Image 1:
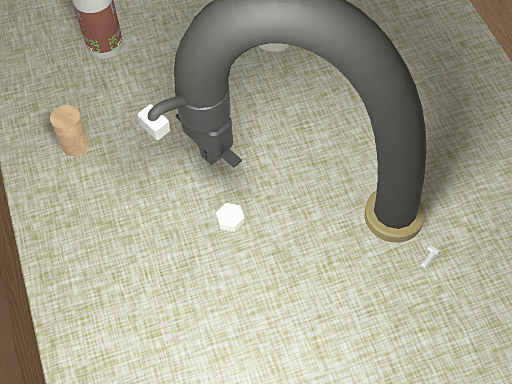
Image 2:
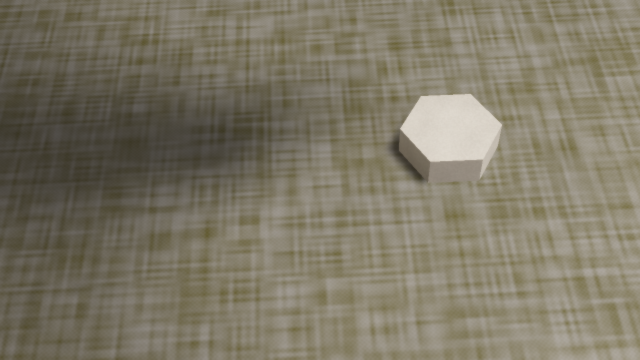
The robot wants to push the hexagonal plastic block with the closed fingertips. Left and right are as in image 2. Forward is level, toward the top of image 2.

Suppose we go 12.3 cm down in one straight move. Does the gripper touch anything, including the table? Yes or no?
No
